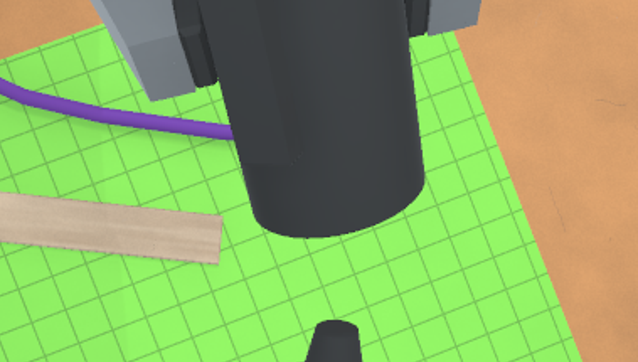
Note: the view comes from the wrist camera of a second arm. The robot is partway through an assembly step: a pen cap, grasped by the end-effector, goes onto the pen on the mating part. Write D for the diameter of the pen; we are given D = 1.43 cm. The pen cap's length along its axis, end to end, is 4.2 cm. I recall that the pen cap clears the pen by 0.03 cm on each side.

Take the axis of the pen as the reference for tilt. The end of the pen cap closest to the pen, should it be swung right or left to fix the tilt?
It should be swung left.
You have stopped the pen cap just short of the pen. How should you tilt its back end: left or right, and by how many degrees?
Right, 14°
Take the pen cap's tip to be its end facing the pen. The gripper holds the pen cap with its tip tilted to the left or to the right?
The tip is tilted to the right.
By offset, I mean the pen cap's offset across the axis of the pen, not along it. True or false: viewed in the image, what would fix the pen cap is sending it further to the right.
True
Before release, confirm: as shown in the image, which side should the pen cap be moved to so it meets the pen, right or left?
Right
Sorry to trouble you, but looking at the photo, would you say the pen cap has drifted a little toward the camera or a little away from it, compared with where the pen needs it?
away
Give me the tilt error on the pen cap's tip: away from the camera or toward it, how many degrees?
Away from the camera, 10°
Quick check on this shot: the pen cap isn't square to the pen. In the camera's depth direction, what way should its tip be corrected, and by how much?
Toward the camera, 10°
